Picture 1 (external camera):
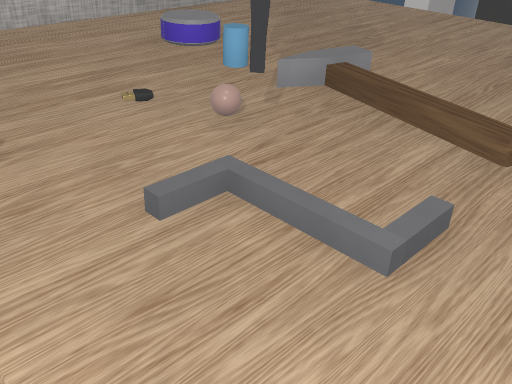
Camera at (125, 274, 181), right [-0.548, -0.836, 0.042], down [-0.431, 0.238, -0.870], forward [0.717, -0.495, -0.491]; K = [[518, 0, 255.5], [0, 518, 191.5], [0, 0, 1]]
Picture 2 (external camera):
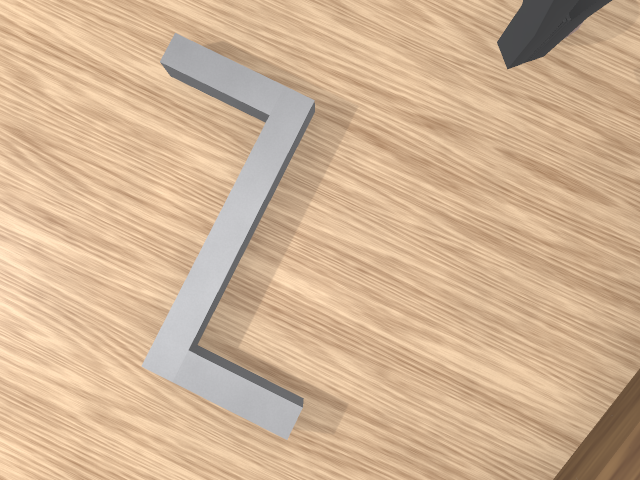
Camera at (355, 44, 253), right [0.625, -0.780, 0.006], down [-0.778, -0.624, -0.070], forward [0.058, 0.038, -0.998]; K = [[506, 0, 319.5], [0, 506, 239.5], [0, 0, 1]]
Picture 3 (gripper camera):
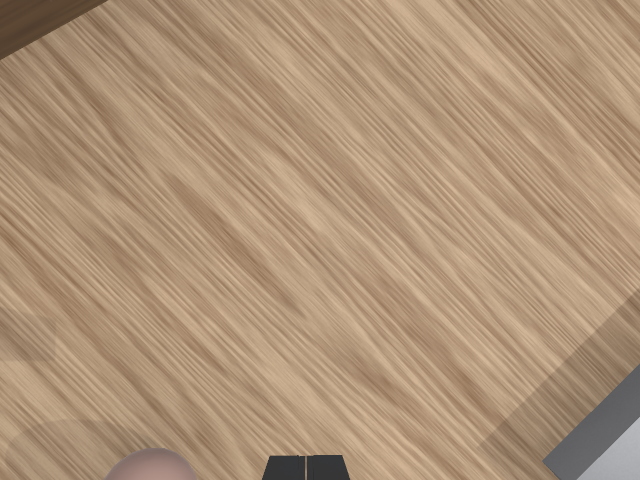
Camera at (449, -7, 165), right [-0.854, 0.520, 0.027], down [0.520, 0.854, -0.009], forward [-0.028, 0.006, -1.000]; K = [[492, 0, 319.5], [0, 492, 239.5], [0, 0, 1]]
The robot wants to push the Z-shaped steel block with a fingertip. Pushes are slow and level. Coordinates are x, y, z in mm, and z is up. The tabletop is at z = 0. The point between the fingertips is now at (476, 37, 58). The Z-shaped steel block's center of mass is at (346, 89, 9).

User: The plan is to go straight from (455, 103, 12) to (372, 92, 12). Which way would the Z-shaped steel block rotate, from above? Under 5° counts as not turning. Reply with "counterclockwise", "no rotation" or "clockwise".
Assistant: no rotation
